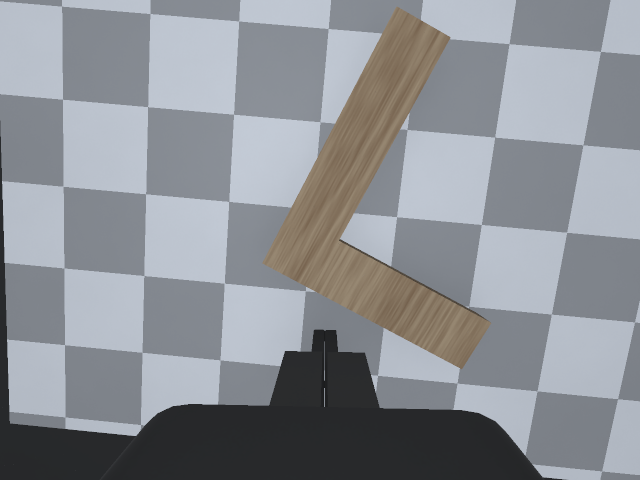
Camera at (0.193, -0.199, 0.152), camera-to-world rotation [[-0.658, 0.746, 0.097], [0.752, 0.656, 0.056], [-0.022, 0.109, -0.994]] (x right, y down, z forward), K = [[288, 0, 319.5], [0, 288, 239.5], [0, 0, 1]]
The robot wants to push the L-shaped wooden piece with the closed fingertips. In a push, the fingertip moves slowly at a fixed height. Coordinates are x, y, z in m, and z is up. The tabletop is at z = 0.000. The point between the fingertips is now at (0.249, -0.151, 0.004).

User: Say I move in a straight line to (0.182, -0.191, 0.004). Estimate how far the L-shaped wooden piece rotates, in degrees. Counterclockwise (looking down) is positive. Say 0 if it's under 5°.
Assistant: -8

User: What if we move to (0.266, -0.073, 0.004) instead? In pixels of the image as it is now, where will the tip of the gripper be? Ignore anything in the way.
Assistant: (408, 455)

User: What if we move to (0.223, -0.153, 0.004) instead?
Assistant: (354, 308)
